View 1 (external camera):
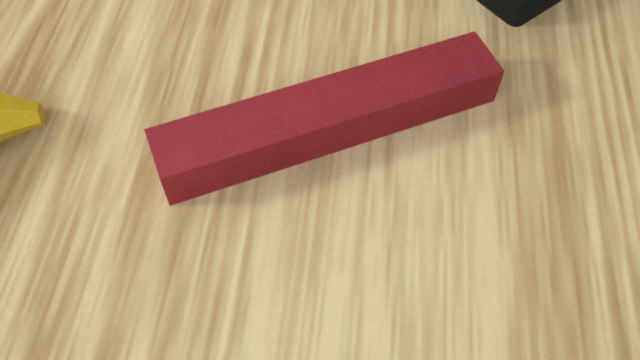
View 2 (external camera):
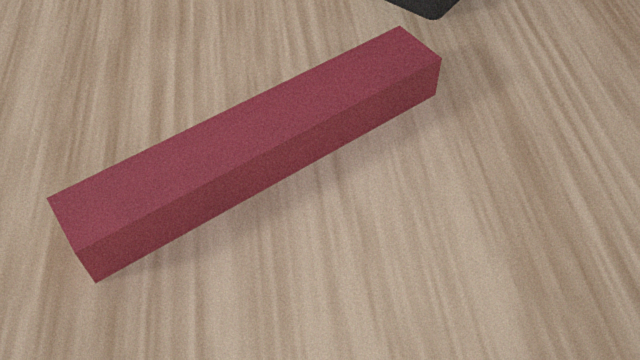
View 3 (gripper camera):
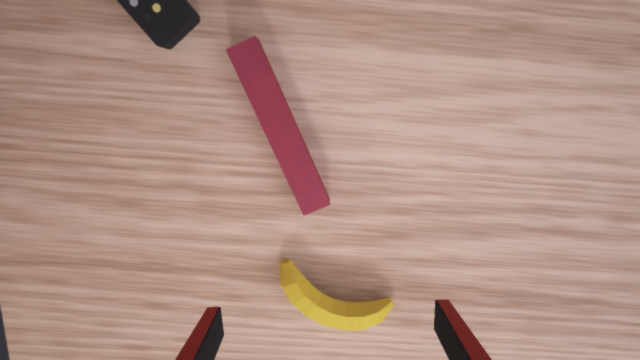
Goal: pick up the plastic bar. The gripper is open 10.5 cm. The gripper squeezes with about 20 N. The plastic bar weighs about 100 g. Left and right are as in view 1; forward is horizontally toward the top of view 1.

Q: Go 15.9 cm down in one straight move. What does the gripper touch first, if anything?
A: Nothing
